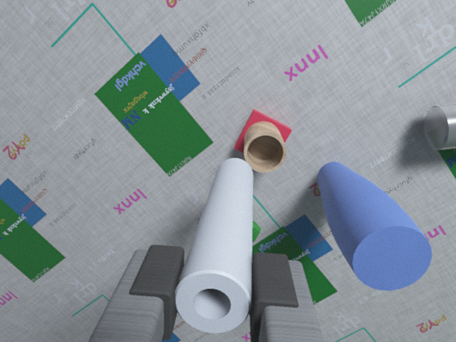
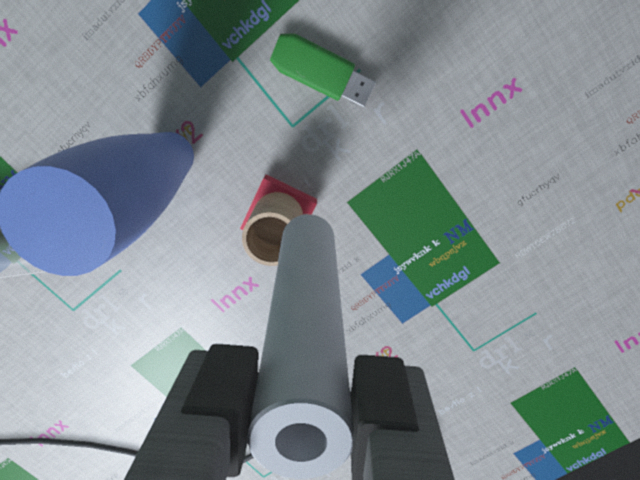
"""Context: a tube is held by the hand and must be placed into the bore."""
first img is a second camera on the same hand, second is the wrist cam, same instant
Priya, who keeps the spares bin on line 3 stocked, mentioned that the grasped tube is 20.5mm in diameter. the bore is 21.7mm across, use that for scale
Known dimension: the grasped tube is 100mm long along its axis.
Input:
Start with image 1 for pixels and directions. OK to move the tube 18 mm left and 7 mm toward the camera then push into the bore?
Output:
No. That move goes the wrong way. Move the tube 18 mm right and 7 mm toward the camera. Then push it straight in.
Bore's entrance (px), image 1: (265,152)
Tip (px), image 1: (234,175)
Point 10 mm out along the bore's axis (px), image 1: (266,158)
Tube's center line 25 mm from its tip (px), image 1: (231,193)
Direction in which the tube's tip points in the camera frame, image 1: [0.08, -0.32, 0.94]
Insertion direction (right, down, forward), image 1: [0.05, -0.34, 0.94]
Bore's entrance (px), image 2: (270,240)
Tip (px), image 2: (308,238)
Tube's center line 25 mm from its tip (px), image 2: (307,266)
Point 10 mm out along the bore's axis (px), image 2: (267,248)
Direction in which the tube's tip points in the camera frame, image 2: [-0.01, -0.39, 0.92]
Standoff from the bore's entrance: 18 mm
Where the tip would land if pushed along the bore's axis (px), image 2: (310,223)
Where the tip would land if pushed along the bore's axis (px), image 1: (235,165)
